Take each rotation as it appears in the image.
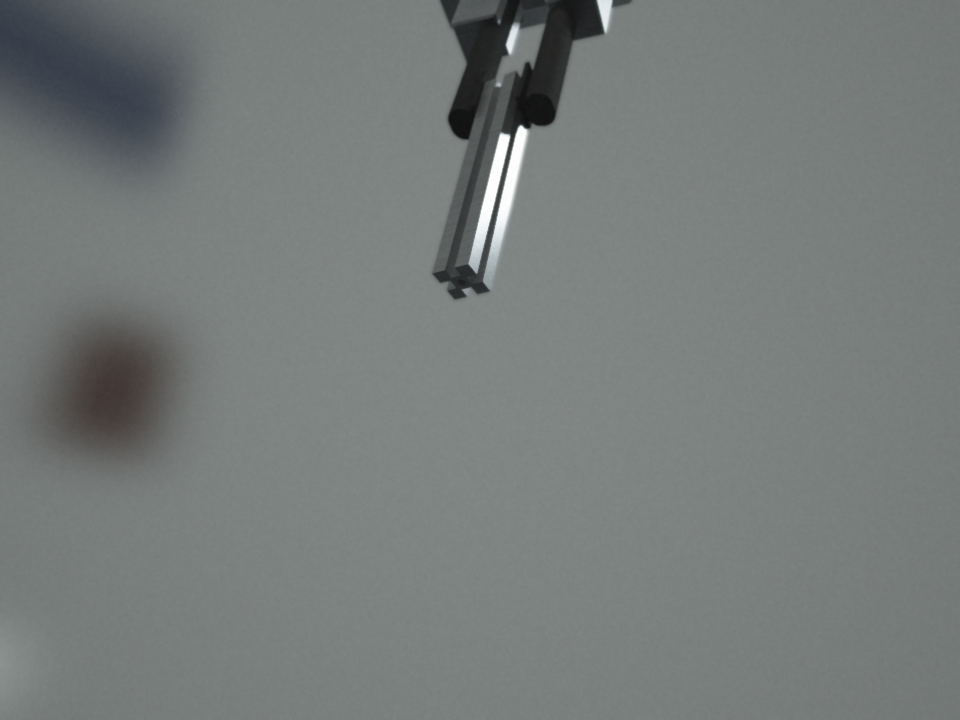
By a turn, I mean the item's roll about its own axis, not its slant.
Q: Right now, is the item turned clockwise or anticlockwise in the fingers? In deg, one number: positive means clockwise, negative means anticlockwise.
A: -10.1
